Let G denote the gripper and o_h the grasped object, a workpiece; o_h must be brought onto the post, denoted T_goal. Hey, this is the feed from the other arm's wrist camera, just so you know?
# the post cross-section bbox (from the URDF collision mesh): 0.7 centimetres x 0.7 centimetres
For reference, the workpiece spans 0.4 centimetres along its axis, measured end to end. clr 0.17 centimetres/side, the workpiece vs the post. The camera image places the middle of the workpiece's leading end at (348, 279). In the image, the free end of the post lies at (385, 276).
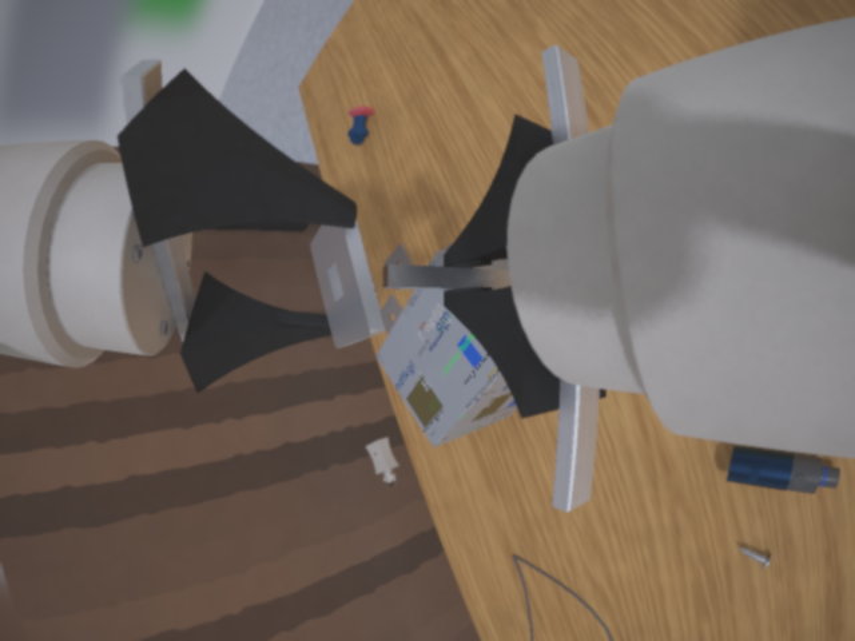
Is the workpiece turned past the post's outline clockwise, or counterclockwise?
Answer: counterclockwise
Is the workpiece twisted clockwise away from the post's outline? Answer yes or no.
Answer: No
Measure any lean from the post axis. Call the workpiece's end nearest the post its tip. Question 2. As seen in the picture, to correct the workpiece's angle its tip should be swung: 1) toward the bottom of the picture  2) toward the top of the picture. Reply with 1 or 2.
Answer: 1
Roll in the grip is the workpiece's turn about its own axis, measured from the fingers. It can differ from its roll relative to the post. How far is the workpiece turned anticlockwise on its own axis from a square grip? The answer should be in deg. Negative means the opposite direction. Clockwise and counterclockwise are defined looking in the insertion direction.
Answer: -27
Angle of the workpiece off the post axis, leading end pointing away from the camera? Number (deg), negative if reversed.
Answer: 10
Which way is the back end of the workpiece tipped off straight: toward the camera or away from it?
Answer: The back end is tipped toward the camera.
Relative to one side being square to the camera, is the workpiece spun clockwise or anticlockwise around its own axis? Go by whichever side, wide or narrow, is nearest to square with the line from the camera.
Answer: anticlockwise
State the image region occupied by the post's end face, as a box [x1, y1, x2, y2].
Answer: [382, 264, 388, 288]
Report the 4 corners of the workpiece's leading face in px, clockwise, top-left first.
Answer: (351, 198), (386, 331), (347, 345), (321, 242)
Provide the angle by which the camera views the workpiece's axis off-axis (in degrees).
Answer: 71°
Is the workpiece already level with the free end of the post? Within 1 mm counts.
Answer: no
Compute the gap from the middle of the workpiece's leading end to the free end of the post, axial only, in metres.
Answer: 0.0116 m
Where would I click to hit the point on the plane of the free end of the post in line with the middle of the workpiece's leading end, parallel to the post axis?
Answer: (385, 280)
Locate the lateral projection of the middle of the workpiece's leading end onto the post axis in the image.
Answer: (348, 275)
